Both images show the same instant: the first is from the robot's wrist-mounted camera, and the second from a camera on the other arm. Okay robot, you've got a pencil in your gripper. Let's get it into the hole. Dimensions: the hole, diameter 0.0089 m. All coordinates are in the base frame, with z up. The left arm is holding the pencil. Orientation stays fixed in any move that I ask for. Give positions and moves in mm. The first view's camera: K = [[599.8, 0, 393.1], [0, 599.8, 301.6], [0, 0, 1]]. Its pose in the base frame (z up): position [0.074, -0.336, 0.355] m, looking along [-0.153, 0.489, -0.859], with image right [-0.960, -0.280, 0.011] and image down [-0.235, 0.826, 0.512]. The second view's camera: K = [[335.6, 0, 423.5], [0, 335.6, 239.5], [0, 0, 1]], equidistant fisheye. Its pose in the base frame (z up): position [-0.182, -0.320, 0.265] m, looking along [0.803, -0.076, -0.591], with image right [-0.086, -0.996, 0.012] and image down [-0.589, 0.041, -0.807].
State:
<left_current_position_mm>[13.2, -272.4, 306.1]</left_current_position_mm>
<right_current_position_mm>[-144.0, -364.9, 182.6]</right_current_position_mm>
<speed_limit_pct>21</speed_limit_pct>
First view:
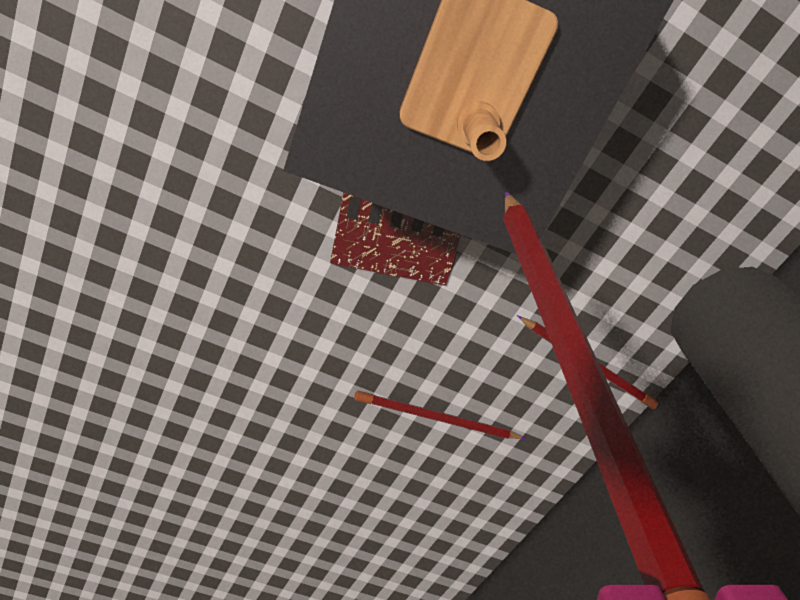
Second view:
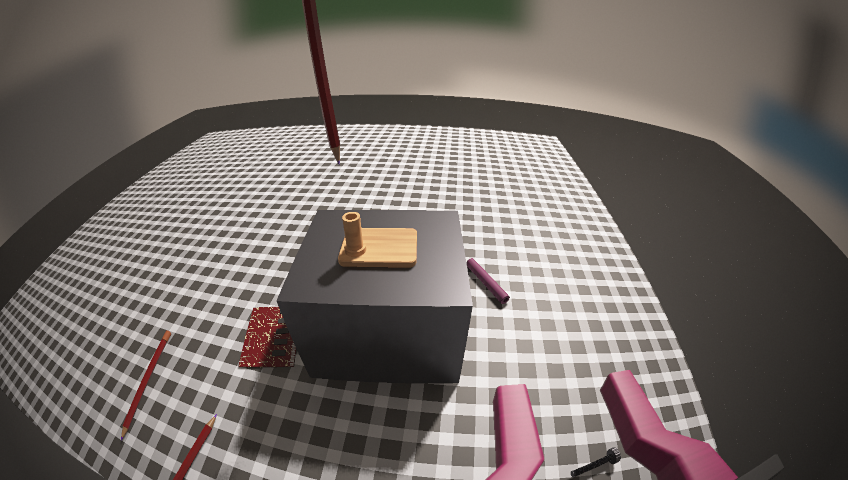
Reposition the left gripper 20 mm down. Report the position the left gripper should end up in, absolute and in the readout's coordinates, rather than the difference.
[13.2, -272.4, 286.1]
